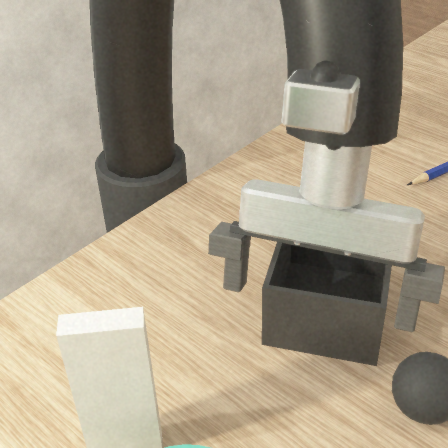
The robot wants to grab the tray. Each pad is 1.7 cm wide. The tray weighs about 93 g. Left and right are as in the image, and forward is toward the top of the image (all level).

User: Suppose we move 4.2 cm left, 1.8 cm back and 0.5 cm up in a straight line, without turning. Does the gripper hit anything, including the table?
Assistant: Yes.
